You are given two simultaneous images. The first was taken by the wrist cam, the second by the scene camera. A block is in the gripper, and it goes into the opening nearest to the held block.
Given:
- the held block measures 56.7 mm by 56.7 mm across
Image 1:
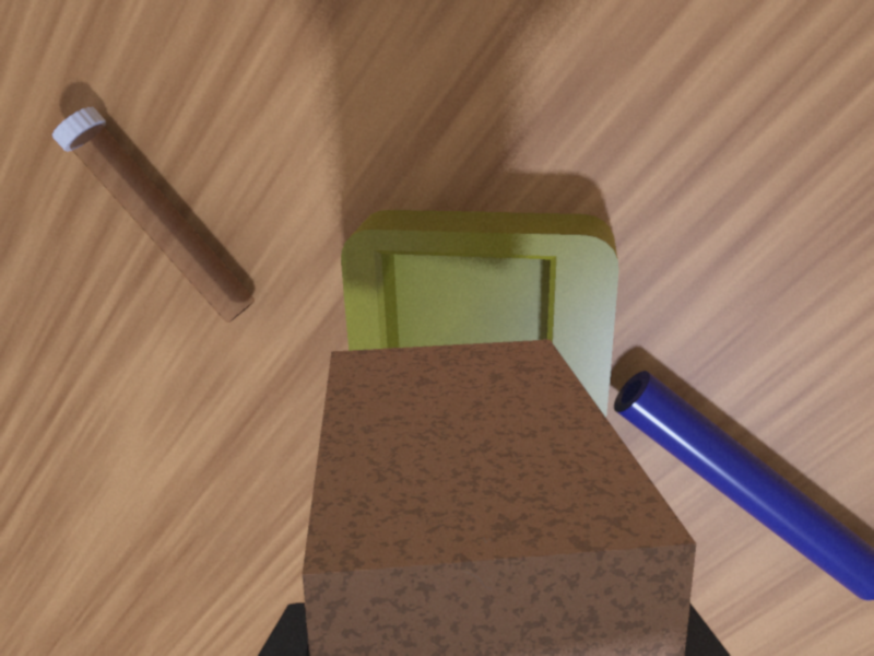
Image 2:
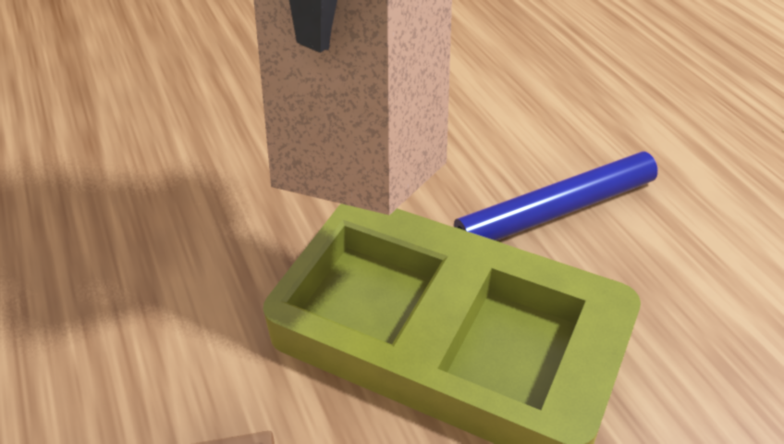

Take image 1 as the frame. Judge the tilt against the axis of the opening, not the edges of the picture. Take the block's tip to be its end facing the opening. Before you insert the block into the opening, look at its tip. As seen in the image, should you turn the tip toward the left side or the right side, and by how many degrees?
The right side, 13 degrees
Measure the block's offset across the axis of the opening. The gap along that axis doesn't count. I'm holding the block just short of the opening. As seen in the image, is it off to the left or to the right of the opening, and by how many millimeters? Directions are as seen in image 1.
To the right, 4 mm
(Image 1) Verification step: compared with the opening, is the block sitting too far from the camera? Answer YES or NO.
NO
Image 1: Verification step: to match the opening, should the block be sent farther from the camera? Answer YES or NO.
YES
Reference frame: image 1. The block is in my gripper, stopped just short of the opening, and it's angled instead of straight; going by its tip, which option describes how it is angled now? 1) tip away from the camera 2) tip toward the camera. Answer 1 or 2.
1
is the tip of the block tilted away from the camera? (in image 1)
yes
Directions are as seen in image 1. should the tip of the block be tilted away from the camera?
no
